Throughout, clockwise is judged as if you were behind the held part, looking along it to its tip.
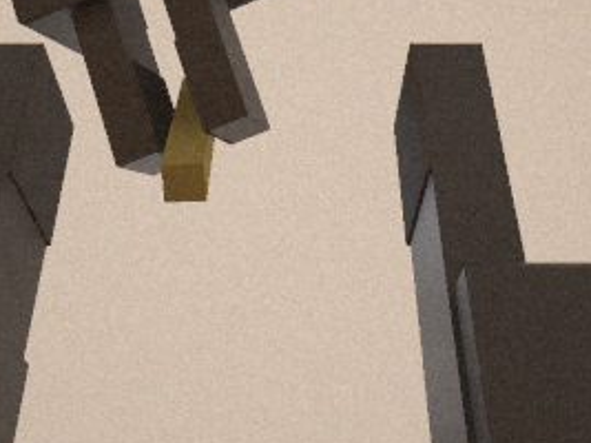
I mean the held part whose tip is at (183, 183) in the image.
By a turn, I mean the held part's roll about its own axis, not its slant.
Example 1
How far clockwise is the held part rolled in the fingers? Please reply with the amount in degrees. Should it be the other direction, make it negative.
-21.8
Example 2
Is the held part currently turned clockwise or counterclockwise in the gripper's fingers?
counterclockwise
